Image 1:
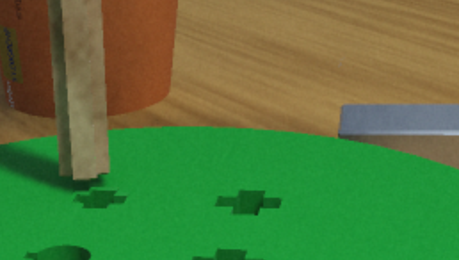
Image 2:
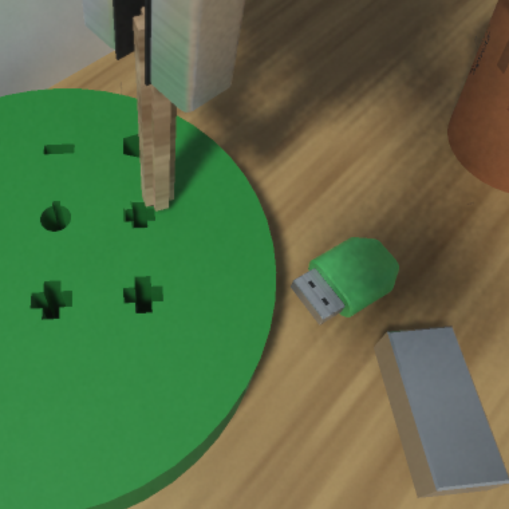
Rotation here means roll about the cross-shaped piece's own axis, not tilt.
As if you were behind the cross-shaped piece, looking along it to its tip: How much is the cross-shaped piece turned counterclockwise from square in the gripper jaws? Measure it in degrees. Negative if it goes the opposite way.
-23

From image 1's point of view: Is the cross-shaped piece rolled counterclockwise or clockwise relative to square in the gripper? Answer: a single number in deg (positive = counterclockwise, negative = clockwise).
-23

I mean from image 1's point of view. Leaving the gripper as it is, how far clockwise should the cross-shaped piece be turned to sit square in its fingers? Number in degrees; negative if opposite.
-23

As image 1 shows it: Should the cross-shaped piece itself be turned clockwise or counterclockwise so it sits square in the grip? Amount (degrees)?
counterclockwise, 23°
